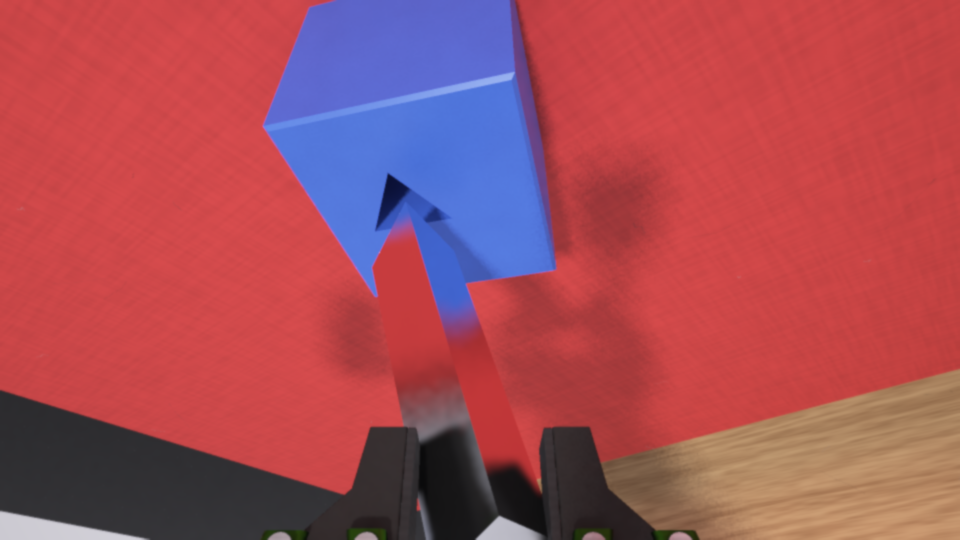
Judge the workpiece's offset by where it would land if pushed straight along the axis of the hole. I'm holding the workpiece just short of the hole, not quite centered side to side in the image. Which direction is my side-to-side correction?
Leftward.
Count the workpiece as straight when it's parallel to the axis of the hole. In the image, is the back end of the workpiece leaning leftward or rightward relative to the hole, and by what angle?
Rightward, 14°
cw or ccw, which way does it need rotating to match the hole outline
ccw
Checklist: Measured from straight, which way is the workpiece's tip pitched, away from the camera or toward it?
The tip is pitched 9° away from the camera.
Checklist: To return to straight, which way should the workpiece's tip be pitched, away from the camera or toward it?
The tip should be pitched 9° toward the camera.
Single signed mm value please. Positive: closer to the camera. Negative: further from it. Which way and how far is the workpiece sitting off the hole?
3.3
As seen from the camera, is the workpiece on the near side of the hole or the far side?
near
